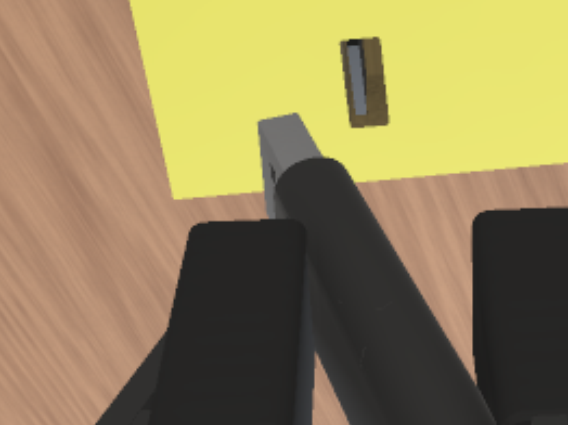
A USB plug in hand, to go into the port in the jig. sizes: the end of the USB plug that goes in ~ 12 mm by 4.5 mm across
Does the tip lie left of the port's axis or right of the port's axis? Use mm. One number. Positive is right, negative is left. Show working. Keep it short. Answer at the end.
Tip at (281, 162), port at (364, 83)
Gap along the axis ≈ 14.5 mm
Pushed straight in, it lands at (286, 91)
Its miss has a component of 78.0 px left
Scale that way ≈ 8.54 px/mm
Offset = 78.0 / 8.54 = 9.1 mm
So: -9.1

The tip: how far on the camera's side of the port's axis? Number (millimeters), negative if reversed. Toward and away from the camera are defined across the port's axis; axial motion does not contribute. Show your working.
Tip at (281, 162), port at (364, 83)
Gap along the axis ≈ 14.5 mm
Pushed straight in, it lands at (286, 91)
Its miss has a component of 10.1 px farther from the camera
Scale that way ≈ 7.23 px/mm
Offset = 10.1 / 7.23 = 1.4 mm
So: -1.4

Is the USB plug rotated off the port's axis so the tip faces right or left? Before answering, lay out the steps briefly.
Tip at (281, 162)
30 mm back along its center line: (370, 333)
If it were straight, that would be at (267, 357)
The difference has a component of 103.2 px right
At about 11.3 px/mm, that's 103.2 / 11.3 = 9.1 mm
Its rear end leans asin(9.1 / 30) = 18° that way, so its tip points left
So: Left

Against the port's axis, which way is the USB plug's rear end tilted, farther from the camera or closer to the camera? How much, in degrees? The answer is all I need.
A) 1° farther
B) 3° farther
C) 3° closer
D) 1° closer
C

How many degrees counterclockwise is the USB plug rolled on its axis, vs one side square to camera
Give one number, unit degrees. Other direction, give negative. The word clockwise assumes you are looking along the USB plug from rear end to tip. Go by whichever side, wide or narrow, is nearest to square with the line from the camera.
-19

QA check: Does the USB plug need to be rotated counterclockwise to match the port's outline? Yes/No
Yes

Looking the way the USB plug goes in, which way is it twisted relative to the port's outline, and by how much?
Clockwise, 4°

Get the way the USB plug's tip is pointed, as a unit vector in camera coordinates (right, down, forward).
[-0.38, -0.46, 0.80]

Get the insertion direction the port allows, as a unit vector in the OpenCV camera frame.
[-0.07, -0.52, 0.85]
